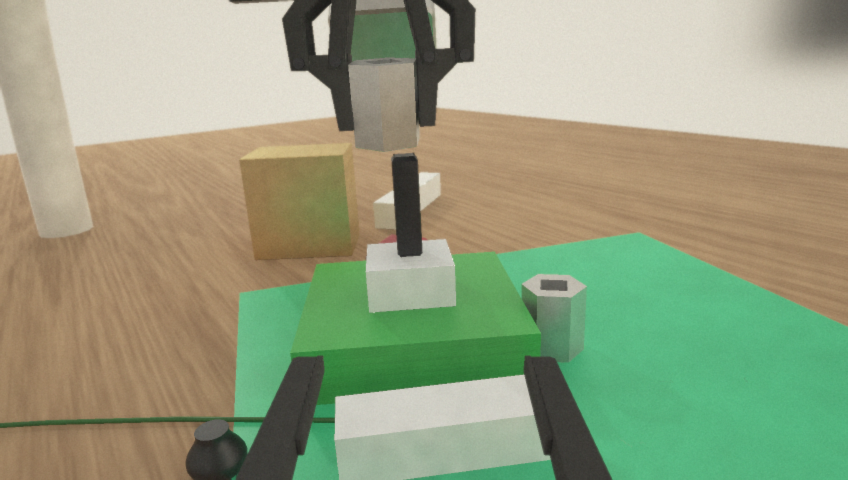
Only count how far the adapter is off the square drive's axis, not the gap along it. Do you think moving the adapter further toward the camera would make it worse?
Yes
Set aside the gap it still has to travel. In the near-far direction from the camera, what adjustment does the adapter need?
Move it farther from the camera.
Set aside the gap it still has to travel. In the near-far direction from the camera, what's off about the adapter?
It's too near the camera.
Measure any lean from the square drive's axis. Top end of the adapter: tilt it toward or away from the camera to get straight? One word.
away
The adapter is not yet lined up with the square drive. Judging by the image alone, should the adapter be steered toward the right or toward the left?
Toward the right
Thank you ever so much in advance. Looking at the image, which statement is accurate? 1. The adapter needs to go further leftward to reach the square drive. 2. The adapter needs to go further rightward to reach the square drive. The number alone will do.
2
